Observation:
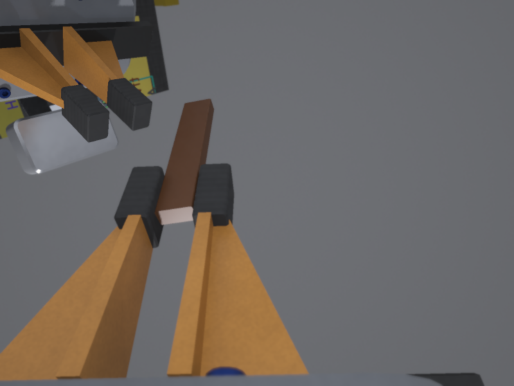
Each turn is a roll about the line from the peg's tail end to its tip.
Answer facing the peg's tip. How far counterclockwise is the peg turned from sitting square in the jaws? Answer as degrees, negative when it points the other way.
-9

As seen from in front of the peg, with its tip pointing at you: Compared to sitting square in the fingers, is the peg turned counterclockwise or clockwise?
clockwise

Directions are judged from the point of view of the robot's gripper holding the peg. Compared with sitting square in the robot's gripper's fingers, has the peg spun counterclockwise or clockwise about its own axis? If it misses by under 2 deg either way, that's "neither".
counterclockwise

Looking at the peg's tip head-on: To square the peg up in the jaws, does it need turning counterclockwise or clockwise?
counterclockwise
